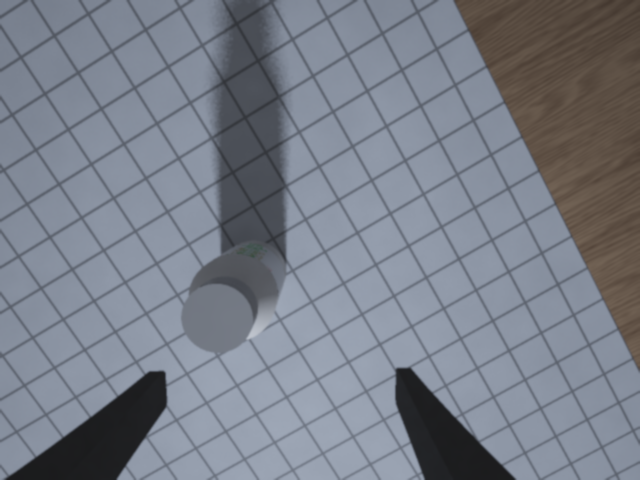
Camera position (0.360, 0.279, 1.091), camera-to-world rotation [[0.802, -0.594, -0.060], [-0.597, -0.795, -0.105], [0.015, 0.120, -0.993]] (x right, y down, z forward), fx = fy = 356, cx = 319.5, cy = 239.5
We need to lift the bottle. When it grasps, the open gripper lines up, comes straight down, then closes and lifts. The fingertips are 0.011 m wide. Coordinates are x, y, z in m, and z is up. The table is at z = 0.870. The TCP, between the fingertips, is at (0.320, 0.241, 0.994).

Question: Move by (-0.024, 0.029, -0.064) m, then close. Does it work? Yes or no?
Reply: Yes

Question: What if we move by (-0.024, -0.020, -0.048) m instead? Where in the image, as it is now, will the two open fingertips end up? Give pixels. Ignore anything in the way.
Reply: (199, 395) and (352, 393)

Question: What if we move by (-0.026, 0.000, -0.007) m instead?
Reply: (110, 423) and (321, 420)

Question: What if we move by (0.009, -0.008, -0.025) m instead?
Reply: (230, 352) and (413, 350)

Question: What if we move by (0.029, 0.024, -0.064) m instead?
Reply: (239, 236) and (385, 235)

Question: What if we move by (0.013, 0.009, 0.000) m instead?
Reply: (181, 335) and (413, 333)

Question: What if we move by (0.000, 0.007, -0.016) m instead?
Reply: (172, 345) and (372, 343)

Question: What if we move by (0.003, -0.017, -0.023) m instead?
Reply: (228, 383) and (413, 381)
